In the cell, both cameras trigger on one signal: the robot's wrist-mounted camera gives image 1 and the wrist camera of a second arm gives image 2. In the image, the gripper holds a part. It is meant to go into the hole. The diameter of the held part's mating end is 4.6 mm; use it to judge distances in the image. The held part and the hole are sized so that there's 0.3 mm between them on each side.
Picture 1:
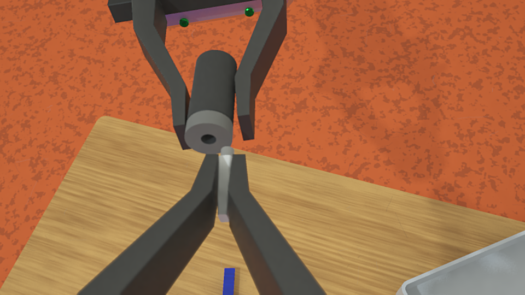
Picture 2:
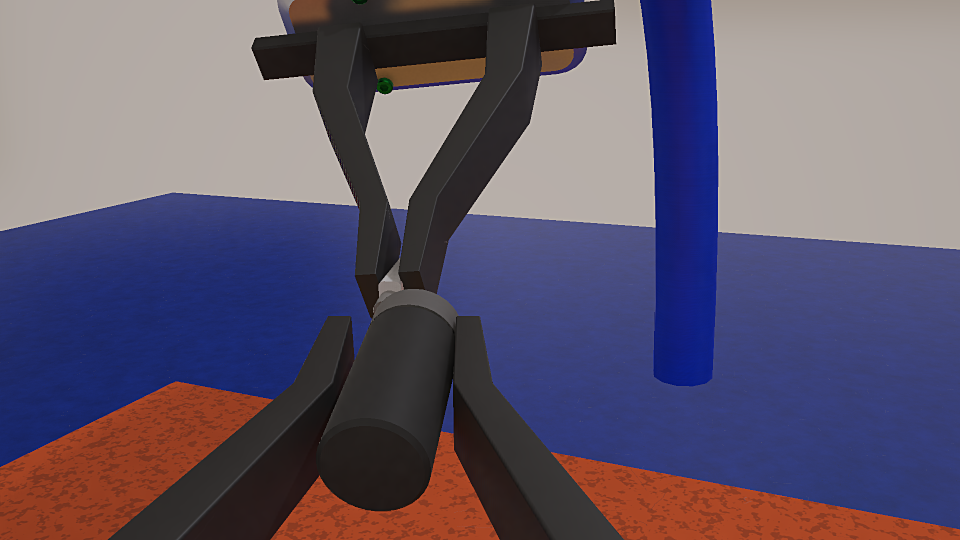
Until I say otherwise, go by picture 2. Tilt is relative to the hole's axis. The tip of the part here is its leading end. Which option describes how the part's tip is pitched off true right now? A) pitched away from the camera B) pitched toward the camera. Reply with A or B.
B

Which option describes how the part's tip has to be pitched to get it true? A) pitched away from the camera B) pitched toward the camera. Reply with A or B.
A

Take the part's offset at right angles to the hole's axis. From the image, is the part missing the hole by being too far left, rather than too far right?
Yes

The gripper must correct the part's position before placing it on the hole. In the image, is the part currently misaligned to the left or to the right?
To the left

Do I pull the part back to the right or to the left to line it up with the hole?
right

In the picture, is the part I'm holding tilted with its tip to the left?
Yes

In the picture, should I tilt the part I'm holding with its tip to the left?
No
